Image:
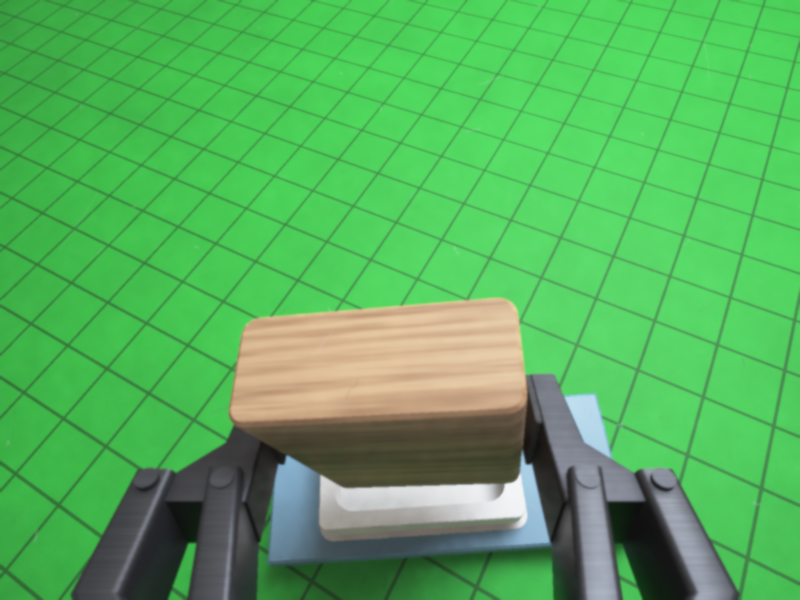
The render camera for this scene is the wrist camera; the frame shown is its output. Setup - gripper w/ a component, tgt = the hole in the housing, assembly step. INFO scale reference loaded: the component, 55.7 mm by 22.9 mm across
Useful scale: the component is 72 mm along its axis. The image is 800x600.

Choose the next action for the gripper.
Tilt the component's upper end 6 degrees right and 2 degrees up in the image, pivoting on its bottom. Twist it 3 degrees counterclockwise, as seen from its upper end. Shift the component 4.0 mm left and 3.4 mm up in the image. Then guide it straight in.
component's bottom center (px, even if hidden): (425, 447)
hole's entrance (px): (418, 464)
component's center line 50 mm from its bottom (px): (394, 396)
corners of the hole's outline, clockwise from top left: (336, 432), (496, 420), (507, 500), (334, 512)
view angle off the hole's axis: 14 degrees
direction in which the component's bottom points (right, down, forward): [0.17, 0.48, 0.86]

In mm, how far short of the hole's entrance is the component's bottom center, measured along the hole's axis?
Unclear when looking along the axis: roughly 21 to 42 mm. A look from the side would settle it.
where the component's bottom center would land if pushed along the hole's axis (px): (429, 474)
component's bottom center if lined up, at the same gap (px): (412, 437)
